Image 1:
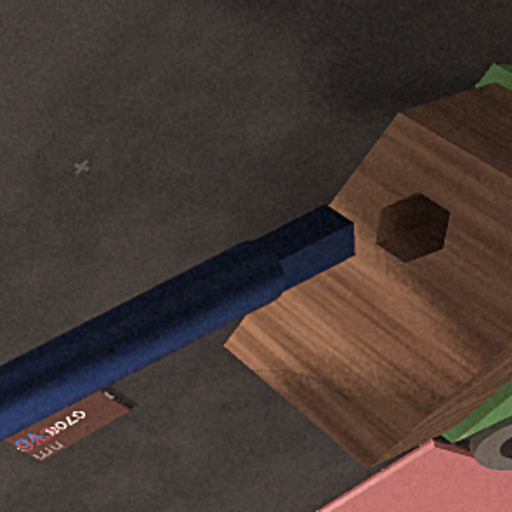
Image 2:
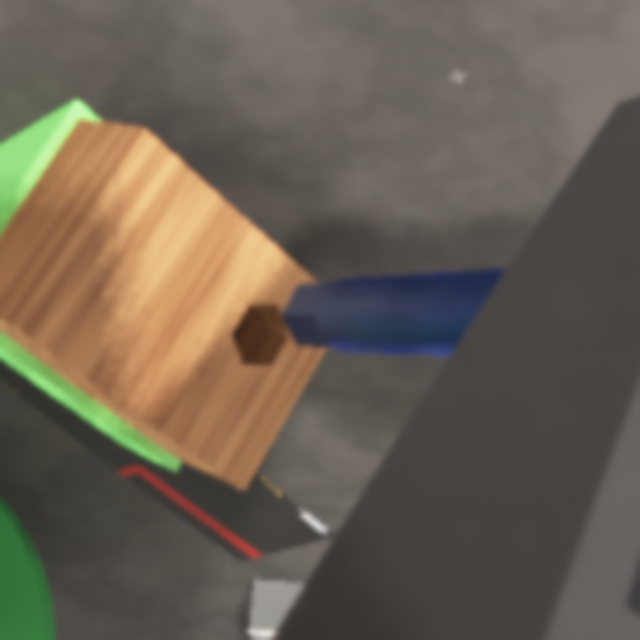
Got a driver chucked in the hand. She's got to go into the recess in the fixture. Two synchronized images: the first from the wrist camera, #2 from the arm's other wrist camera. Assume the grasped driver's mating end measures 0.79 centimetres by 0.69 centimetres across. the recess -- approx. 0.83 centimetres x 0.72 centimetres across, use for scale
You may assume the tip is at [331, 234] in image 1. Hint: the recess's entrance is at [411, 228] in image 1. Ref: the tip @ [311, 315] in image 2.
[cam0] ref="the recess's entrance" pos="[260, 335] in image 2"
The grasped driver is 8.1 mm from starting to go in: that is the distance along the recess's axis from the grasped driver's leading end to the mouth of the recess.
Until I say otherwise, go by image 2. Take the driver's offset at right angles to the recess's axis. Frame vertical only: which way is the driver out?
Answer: Toward the top
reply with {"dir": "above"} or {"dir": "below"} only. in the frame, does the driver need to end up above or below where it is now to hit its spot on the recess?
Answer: {"dir": "below"}
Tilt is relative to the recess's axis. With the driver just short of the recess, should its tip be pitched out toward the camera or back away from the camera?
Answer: Out toward the camera
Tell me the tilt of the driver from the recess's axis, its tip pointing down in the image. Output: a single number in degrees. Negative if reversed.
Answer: 7
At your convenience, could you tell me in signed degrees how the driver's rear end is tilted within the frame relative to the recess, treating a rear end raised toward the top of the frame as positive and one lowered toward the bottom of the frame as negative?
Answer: +7°
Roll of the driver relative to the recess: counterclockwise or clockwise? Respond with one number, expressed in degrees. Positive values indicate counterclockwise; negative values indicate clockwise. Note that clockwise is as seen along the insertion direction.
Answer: 2
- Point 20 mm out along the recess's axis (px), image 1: [288, 274]
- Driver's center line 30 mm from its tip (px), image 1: [105, 349]
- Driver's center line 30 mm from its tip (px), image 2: [437, 313]
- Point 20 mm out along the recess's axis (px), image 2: [363, 368]
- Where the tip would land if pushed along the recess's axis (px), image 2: [271, 303]
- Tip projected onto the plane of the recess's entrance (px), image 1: [378, 216]
